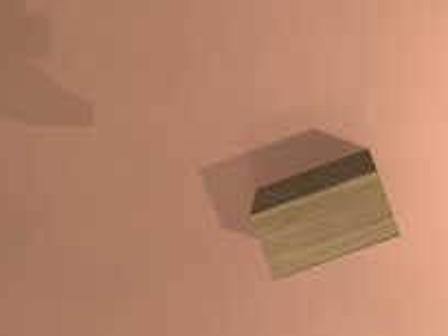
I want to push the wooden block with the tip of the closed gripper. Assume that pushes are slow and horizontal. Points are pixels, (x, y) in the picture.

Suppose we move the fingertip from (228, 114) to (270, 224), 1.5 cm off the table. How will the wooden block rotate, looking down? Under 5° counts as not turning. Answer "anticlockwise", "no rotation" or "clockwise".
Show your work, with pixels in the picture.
In the picture, it goes mostly down.
The center of mass is at (324, 210).
The push's line passes left of the center of mass.
Pushing down, left of the center of mass, turns it counterclockwise.
Answer: anticlockwise
